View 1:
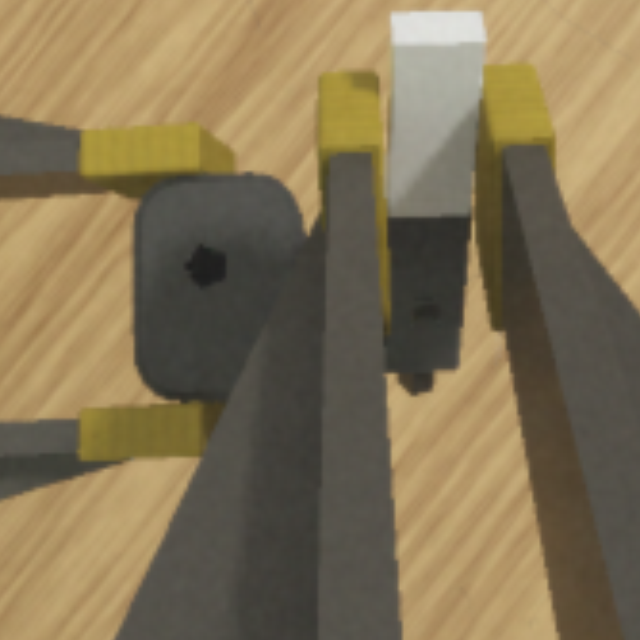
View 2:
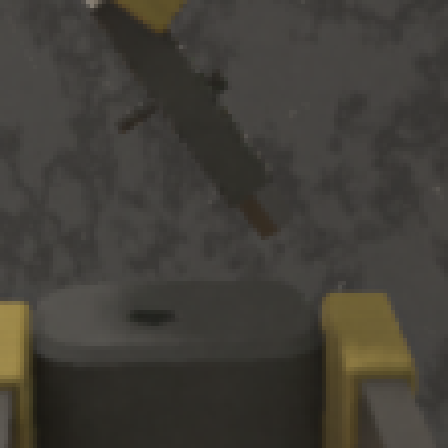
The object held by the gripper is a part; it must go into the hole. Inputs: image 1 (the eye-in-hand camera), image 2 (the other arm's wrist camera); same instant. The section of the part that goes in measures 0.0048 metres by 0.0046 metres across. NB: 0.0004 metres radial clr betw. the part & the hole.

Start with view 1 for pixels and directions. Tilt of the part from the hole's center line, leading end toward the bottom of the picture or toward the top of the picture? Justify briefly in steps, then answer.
Leading end at x=416, y=381
50 mm back along its center line: x=433, y=98
If it were straight, that would be at x=432, y=370
The difference has a component of 281.6 px toward the top of the picture
At about 9.93 px/mm, that's 281.6 / 9.93 = 28.4 mm
Its tail end leans asin(28.4 / 50) = 35° that way, so its leading end points toward the bottom of the picture
Final answer: down
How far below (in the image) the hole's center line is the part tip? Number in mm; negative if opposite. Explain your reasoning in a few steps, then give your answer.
Leading end at x=416, y=381, hole at x=206, y=266
Gap along the axis ≈ 1.4 mm
Pushed straight in, it lands at x=416, y=382
Its miss has a component of 115.3 px toward the bottom of the picture
Scale that way ≈ 7.84 px/mm
Offset = 115.3 / 7.84 = 14.7 mm
Final answer: 14.7
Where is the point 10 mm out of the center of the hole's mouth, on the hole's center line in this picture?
x=198, y=259
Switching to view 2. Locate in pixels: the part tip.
x=278, y=227
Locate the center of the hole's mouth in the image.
x=153, y=315
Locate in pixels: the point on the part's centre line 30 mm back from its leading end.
x=129, y=20
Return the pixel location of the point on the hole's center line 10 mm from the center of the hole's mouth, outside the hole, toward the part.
x=151, y=221
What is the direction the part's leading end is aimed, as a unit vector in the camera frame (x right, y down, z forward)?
[0.59, 0.79, 0.20]
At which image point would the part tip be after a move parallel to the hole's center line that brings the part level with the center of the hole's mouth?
x=278, y=238
